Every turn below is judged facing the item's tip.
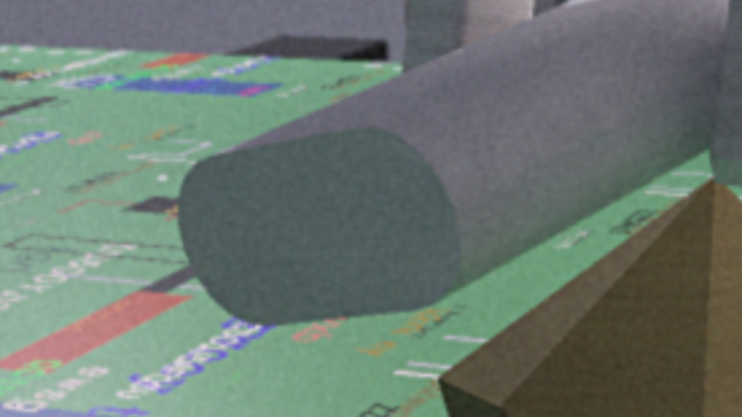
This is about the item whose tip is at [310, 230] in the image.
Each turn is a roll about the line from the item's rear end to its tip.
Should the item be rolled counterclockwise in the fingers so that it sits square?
No
